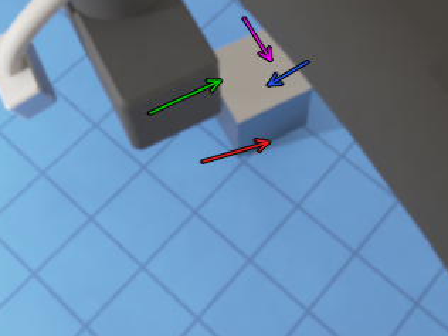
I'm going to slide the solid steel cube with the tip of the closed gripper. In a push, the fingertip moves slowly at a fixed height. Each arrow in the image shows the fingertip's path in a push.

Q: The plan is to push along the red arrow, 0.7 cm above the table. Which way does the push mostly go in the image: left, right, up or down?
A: right

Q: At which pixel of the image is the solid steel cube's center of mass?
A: (254, 92)

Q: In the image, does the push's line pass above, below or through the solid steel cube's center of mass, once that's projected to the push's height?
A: Below it

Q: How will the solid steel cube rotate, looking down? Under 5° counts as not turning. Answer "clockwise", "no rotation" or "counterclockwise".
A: counterclockwise
